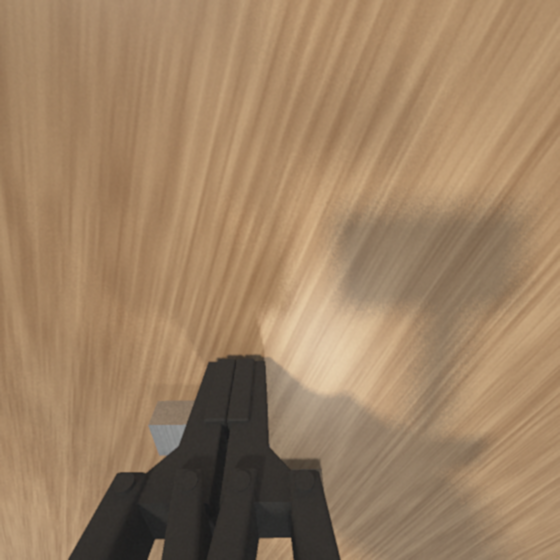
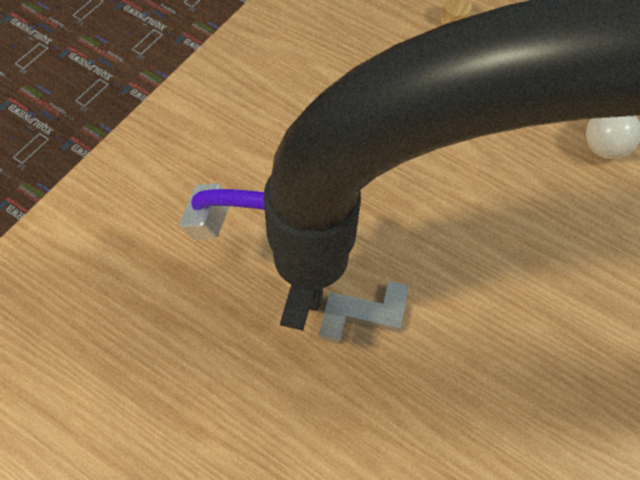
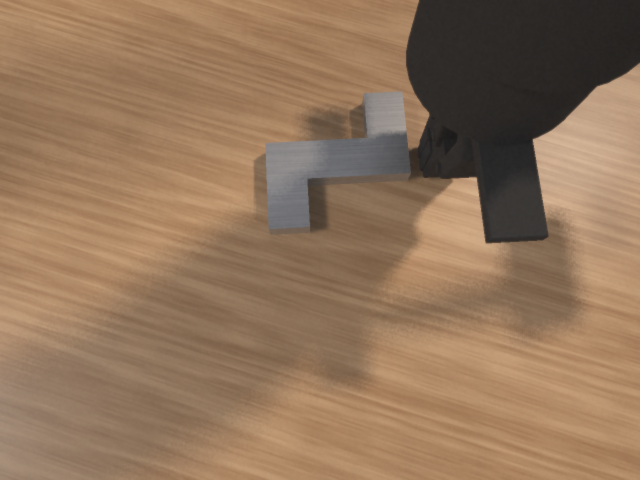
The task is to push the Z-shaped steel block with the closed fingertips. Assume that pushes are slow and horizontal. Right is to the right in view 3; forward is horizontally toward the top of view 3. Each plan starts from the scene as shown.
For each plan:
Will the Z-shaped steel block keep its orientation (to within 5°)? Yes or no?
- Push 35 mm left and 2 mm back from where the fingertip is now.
Yes
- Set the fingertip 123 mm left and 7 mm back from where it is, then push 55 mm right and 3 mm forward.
Yes
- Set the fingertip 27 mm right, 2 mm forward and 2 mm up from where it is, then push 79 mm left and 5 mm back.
Yes
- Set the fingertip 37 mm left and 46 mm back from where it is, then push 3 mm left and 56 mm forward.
No
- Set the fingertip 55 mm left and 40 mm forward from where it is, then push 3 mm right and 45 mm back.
Yes
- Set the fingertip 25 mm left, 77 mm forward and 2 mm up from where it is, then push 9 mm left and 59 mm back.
No
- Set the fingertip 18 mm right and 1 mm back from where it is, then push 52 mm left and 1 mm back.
Yes
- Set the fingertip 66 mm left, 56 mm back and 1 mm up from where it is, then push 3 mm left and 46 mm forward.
No
